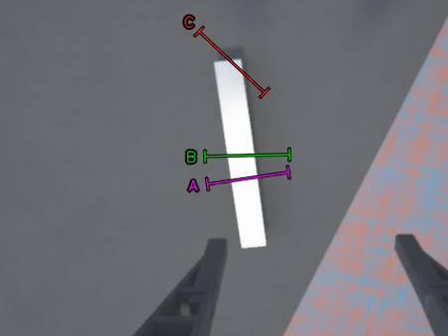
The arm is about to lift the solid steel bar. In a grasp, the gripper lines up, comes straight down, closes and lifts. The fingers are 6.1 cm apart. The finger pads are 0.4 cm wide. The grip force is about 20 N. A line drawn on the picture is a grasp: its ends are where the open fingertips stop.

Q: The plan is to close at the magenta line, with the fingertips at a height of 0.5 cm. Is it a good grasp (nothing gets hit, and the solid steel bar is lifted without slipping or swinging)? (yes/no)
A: yes
